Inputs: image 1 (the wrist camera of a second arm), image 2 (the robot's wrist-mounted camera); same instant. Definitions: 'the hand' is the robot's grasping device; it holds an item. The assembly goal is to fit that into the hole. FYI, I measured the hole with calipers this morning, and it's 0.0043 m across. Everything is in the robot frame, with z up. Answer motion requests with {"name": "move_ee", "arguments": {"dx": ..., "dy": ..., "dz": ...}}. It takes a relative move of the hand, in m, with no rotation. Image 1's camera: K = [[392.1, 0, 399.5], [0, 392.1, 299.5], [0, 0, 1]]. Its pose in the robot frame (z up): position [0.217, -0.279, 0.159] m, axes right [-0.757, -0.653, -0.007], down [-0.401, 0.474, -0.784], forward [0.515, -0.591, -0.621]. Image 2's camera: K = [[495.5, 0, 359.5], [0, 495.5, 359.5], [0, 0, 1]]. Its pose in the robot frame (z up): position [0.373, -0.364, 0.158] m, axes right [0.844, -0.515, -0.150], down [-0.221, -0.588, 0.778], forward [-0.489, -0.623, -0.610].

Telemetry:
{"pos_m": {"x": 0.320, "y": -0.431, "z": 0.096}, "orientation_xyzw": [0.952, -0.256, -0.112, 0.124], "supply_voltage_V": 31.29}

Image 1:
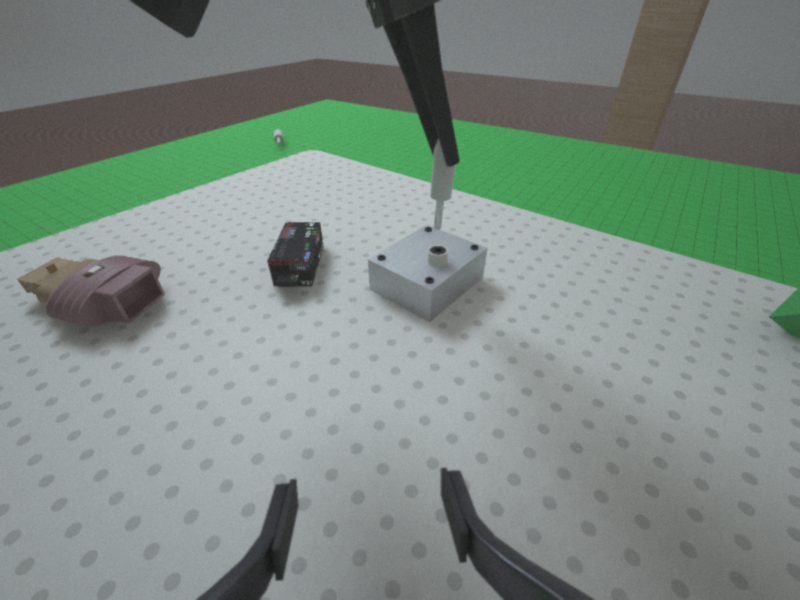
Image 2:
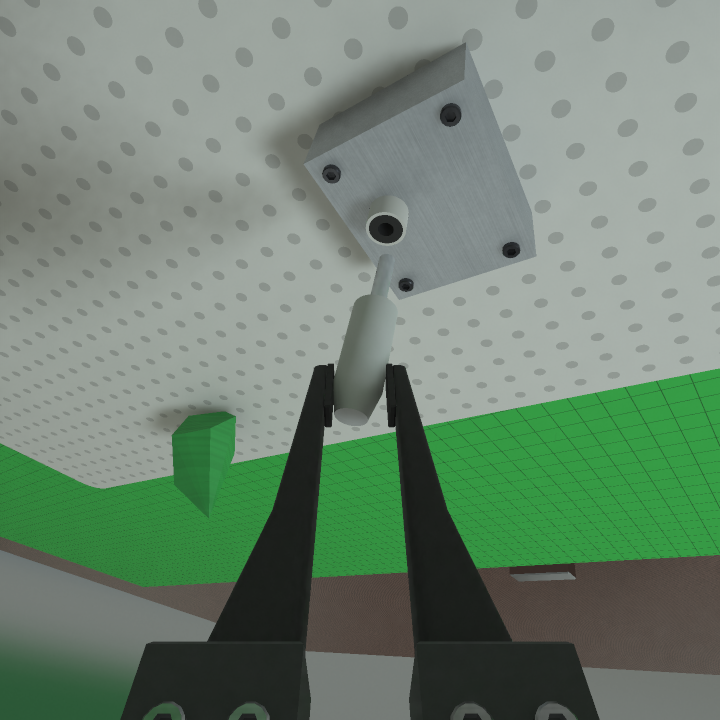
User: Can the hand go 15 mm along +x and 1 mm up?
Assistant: {"name": "move_ee", "arguments": {"dx": 0.015, "dy": 0.000, "dz": 0.001}}
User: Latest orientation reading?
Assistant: [0.952, -0.256, -0.112, 0.124]
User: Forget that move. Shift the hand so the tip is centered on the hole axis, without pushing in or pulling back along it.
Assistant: {"name": "move_ee", "arguments": {"dx": -0.002, "dy": 0.001, "dz": 0.000}}
